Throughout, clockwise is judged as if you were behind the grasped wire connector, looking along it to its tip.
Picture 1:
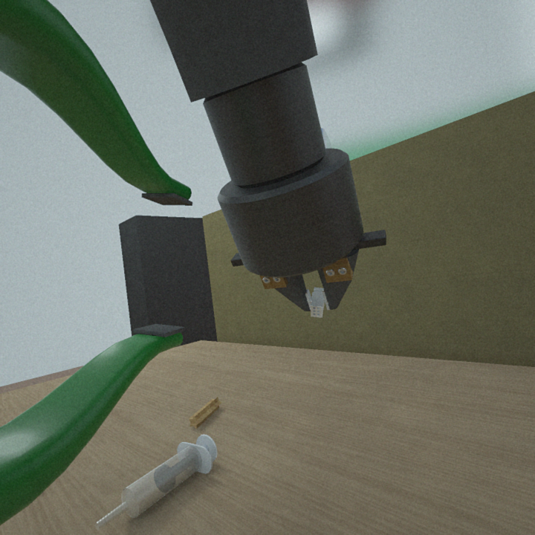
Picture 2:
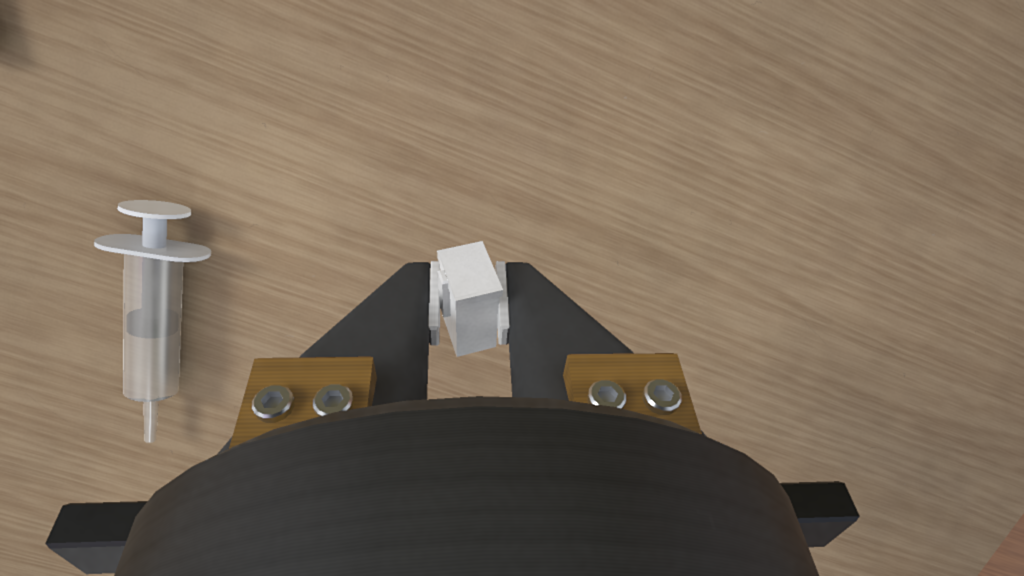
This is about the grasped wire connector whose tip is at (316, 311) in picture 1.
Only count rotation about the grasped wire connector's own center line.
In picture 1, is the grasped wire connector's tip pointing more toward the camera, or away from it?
Toward
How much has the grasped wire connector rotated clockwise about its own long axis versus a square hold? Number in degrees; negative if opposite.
-16
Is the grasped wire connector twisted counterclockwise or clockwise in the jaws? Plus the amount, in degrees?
16 deg counterclockwise
